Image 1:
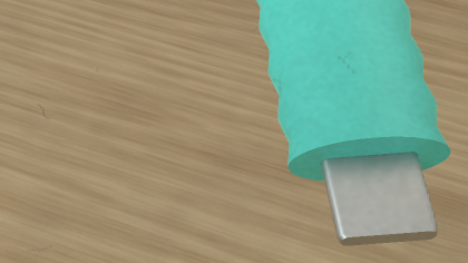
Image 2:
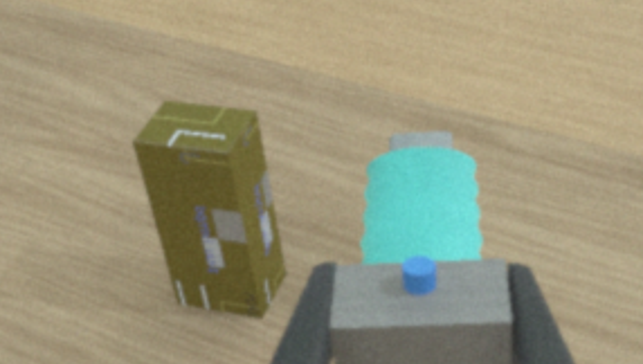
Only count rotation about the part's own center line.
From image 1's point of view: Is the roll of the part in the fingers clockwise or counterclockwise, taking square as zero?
Clockwise
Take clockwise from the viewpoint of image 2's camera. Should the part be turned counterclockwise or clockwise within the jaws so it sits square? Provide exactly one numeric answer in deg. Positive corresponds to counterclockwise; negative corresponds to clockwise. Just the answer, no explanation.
-3
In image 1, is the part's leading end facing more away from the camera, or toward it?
Toward
